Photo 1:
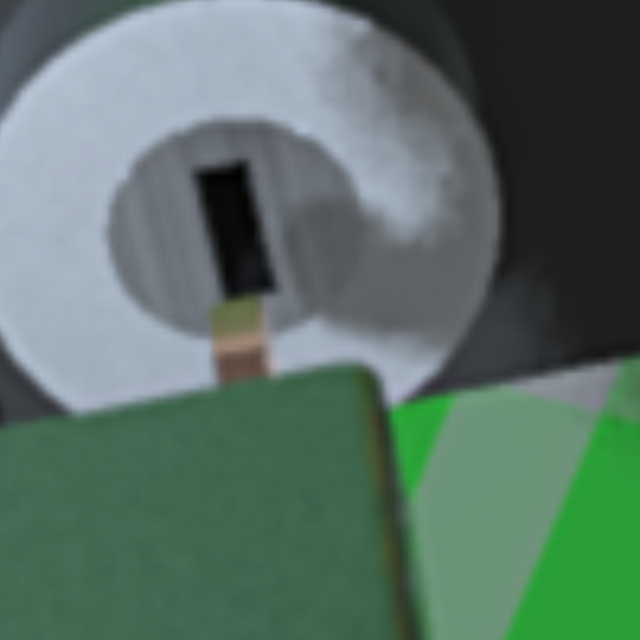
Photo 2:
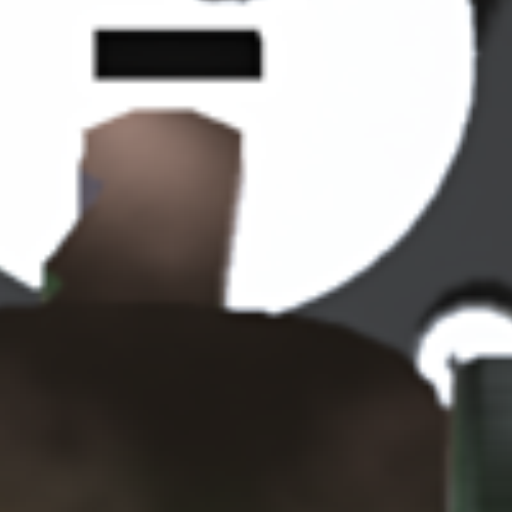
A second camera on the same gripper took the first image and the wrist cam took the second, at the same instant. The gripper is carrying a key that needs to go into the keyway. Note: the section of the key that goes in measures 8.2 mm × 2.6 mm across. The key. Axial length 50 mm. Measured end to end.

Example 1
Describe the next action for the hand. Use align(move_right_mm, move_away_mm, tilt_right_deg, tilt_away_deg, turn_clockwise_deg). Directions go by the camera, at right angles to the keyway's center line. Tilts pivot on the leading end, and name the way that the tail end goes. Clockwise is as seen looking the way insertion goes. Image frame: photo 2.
align(-0.1, 0.0, 0, 0, 0)
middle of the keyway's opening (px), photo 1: (235, 231)
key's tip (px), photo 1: (244, 329)
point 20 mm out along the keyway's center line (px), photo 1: (254, 441)
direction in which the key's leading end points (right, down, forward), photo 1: [-0.03, -0.36, 0.93]
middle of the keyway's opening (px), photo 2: (177, 55)
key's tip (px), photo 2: (163, 130)
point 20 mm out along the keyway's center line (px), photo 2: (142, 219)
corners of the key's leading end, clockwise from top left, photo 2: (136, 104), (189, 104), (190, 156), (138, 156)
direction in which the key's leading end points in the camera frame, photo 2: [0.00, -0.32, 0.95]
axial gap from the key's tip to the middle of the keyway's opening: 9.7 mm
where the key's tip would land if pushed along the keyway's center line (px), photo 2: (179, 54)
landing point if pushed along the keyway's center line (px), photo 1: (236, 233)
